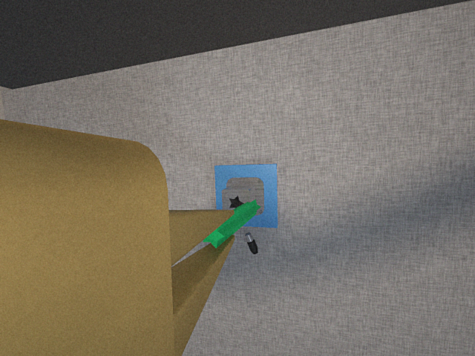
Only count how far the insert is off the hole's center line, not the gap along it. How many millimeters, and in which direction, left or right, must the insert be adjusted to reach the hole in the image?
23 mm, left

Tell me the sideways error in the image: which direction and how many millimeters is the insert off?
Right, 23 mm

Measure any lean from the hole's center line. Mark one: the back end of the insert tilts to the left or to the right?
left

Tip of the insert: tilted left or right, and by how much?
Right by 8°

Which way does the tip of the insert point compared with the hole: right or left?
Right

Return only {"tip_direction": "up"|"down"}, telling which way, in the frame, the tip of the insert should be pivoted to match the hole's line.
{"tip_direction": "up"}

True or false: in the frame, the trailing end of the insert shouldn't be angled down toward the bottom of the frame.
False
